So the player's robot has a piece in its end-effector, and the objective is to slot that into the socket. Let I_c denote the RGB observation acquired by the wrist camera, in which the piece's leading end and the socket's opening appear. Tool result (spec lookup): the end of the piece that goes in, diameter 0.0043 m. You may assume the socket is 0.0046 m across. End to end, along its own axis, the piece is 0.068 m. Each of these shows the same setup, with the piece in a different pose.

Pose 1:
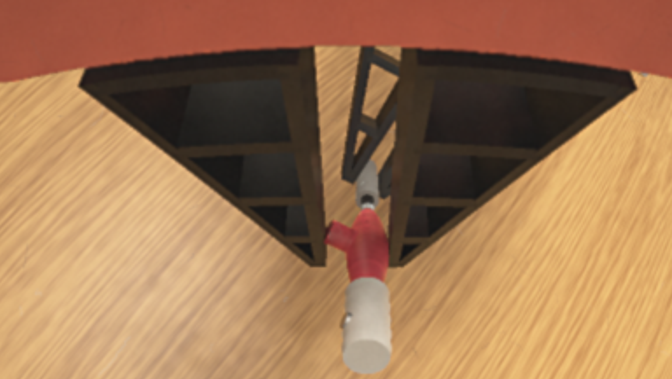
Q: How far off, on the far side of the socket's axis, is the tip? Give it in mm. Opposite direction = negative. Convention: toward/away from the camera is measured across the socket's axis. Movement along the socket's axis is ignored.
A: 0
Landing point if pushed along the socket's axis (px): [367, 200]

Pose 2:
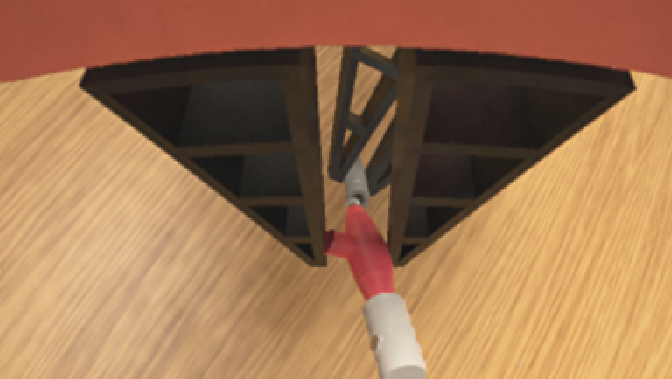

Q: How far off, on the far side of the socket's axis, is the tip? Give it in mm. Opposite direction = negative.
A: -2
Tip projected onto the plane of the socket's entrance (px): [351, 195]

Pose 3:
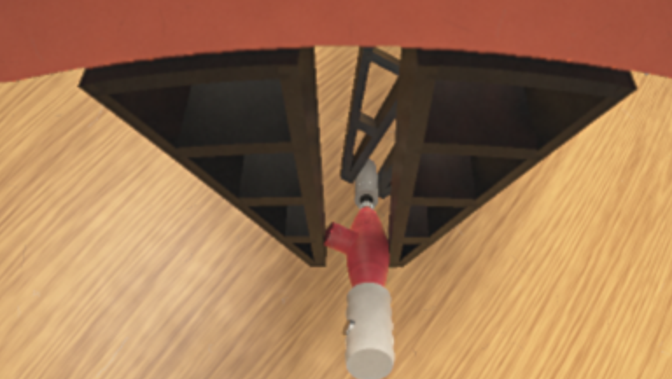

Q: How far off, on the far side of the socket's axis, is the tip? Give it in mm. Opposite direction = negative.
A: 0
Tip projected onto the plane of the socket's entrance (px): [366, 200]

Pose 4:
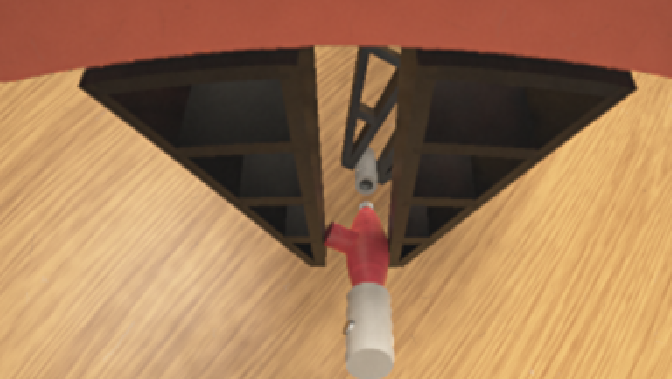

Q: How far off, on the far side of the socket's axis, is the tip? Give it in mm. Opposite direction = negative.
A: 0
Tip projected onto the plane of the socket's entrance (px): [365, 185]

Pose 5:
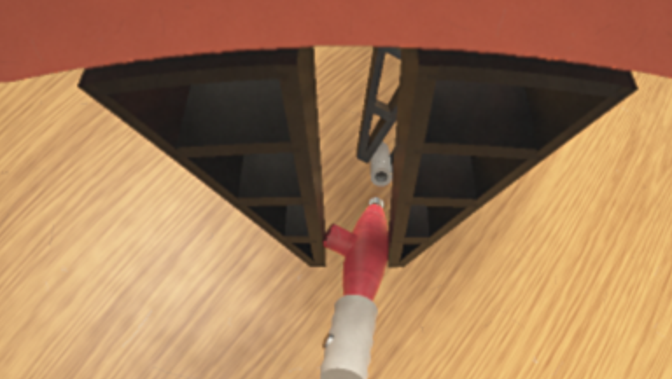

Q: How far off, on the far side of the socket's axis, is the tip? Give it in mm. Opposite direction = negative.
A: -5
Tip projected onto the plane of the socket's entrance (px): [374, 165]

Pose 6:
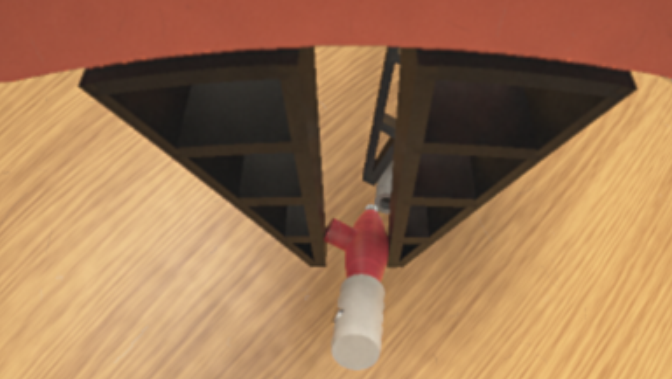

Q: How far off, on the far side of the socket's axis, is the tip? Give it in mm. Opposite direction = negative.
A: 2
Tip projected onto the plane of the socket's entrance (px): [371, 208]

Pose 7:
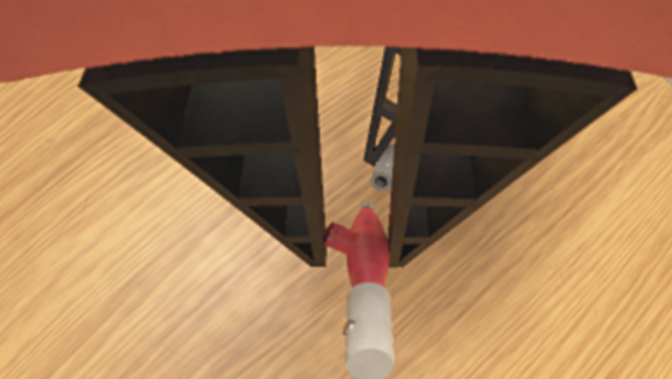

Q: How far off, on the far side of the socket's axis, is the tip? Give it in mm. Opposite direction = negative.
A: 1
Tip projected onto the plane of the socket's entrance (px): [376, 182]

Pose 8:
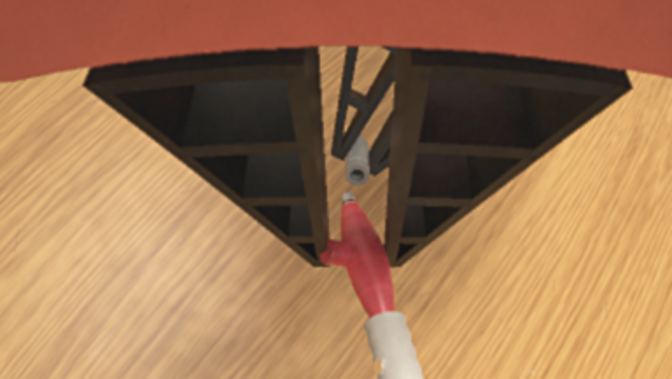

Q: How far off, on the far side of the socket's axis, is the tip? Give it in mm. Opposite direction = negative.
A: 2
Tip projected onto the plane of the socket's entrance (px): [347, 181]
